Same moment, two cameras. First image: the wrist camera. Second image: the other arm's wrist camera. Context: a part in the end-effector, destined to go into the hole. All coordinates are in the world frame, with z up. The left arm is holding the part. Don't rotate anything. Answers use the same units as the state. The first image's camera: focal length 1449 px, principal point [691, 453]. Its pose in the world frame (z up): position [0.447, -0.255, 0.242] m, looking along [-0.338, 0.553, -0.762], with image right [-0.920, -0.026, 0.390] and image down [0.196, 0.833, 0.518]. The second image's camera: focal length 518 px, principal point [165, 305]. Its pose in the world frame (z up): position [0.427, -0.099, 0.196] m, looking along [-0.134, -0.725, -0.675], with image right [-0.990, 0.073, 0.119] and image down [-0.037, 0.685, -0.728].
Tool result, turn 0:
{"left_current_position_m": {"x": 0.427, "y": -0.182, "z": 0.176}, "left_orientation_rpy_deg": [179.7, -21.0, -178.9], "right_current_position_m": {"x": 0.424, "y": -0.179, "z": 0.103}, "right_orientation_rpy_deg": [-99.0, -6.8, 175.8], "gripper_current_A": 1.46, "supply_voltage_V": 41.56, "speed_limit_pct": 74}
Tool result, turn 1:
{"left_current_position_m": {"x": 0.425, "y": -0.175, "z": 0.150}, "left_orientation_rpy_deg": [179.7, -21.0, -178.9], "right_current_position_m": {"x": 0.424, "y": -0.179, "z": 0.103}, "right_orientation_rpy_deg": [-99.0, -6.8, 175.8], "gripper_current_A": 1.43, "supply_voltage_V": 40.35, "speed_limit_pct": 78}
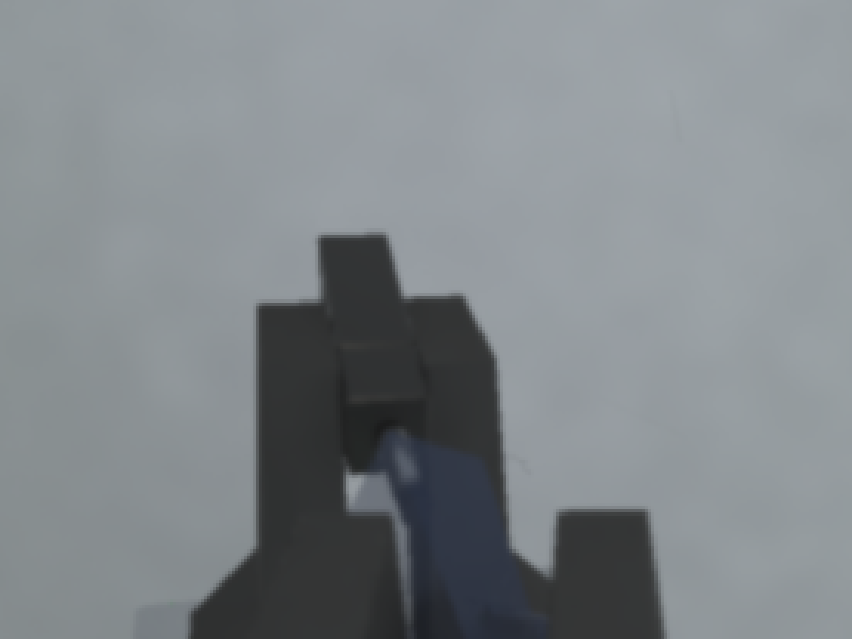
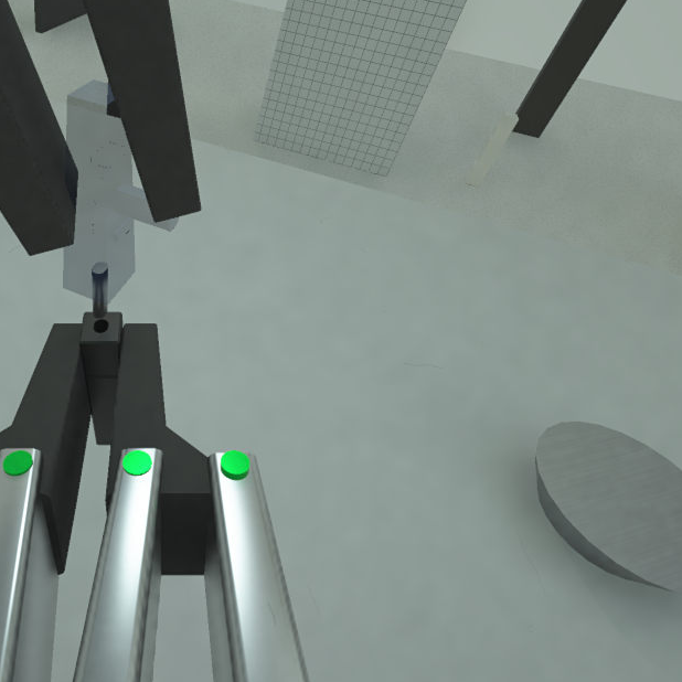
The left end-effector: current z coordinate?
0.150
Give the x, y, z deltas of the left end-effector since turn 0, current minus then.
{"x": -0.002, "y": 0.007, "z": -0.026}
